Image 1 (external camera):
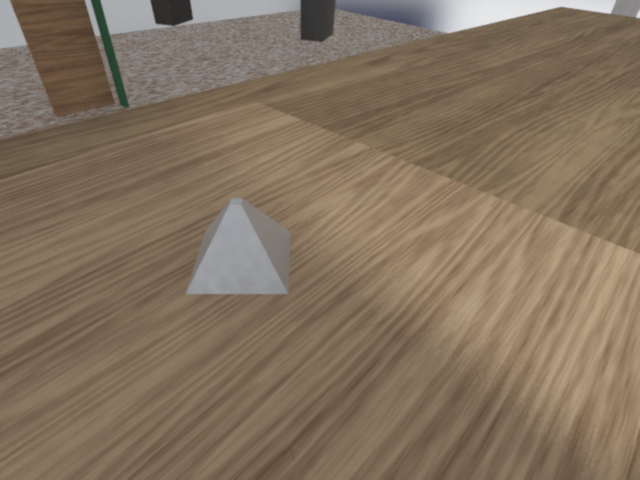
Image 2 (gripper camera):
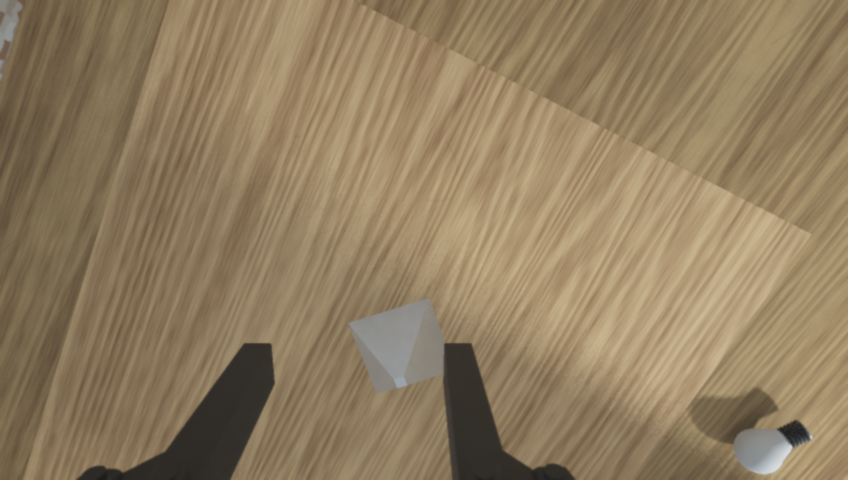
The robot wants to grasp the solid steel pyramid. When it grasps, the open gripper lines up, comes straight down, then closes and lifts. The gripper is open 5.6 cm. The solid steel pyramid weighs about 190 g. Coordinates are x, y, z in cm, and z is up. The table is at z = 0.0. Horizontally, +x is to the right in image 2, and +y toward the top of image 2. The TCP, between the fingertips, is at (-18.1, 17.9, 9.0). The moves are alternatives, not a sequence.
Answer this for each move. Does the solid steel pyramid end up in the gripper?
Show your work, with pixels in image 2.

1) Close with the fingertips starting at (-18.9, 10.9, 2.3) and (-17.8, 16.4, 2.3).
Open fingertips: (361, 419) and (380, 317)
Their height above the table: 2.3 cm
Way in: clear.
The fingers overlap it by 0.5 cm from their tips.
They meet a corner or a slope.
That's too steep for friction to hold.
Answer: No

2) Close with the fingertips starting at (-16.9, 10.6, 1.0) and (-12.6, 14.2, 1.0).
Open fingertips: (402, 408) and (487, 345)
Their height above the table: 1.0 cm
Way in: clear.
The fingers overlap it by 0.7 cm from their tips.
They meet a corner or a slope.
That's too steep for friction to hold.
Answer: No
